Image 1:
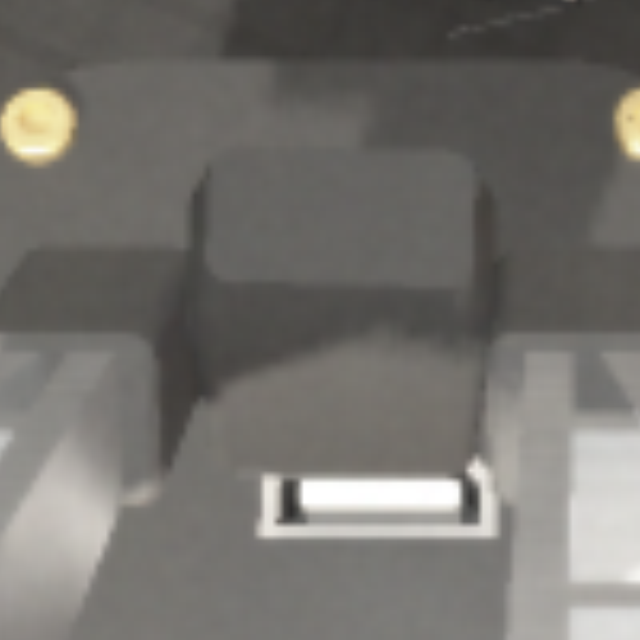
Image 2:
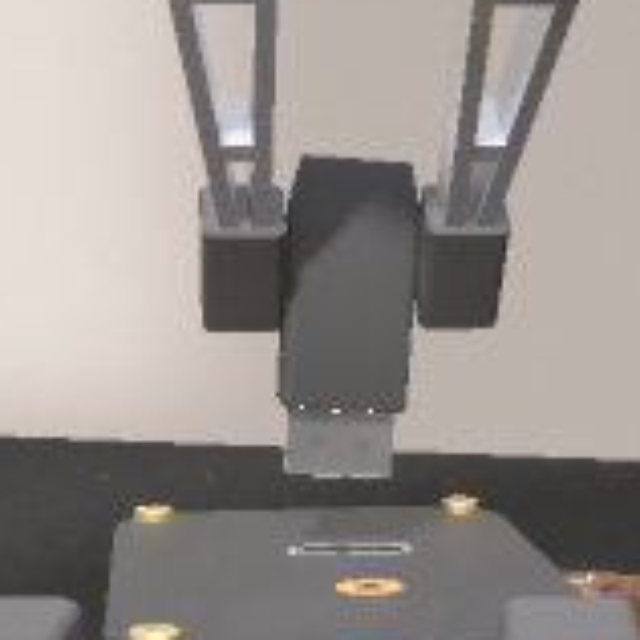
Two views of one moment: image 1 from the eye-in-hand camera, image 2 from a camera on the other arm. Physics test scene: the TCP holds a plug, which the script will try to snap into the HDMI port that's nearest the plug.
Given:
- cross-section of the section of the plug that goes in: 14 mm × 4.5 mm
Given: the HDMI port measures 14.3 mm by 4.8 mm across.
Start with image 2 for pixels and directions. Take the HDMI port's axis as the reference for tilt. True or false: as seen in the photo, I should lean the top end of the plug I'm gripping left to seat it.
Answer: True
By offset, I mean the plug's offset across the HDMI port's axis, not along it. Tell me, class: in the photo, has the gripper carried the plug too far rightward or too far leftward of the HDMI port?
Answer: It has carried it too far leftward.
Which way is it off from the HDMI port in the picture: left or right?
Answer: Left
